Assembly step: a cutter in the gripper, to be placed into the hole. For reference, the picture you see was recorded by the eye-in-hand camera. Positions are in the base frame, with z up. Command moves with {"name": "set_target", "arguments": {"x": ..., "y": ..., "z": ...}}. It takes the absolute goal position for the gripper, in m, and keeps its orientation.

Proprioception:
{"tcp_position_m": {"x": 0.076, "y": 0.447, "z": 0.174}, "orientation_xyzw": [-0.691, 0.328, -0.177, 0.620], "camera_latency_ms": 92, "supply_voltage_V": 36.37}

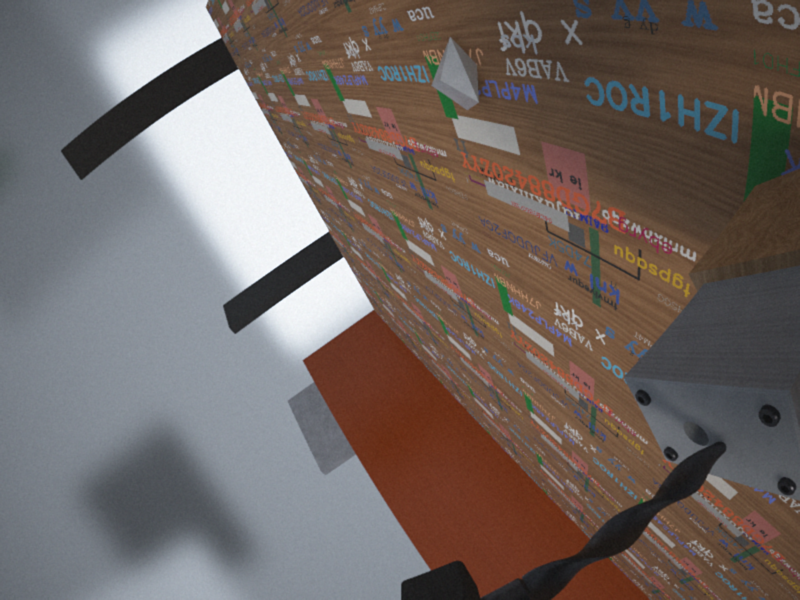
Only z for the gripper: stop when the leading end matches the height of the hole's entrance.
{"name": "set_target", "arguments": {"x": 0.076, "y": 0.447, "z": 0.173}}
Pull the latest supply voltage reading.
36.37 V
